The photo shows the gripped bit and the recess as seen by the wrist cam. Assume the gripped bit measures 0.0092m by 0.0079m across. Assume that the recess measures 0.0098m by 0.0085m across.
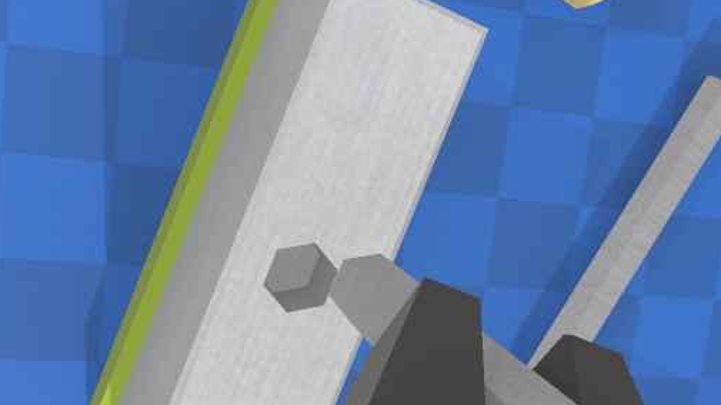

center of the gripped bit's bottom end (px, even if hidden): [364, 287]
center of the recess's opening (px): [301, 277]
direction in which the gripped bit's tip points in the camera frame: [-0.36, -0.22, 0.91]
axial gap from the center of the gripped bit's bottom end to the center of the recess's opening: 12.9 mm
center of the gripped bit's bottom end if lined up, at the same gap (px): [322, 302]
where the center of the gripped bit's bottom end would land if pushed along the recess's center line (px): [339, 264]
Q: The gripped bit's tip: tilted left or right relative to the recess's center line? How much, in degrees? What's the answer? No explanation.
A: 0°
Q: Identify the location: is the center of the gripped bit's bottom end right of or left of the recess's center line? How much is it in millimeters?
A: 5.2 mm right
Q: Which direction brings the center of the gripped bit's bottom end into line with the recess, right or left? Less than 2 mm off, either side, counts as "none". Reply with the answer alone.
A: left
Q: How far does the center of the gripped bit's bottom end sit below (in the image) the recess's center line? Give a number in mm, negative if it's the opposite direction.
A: -1.4
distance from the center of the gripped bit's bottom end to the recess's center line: 5.3 mm
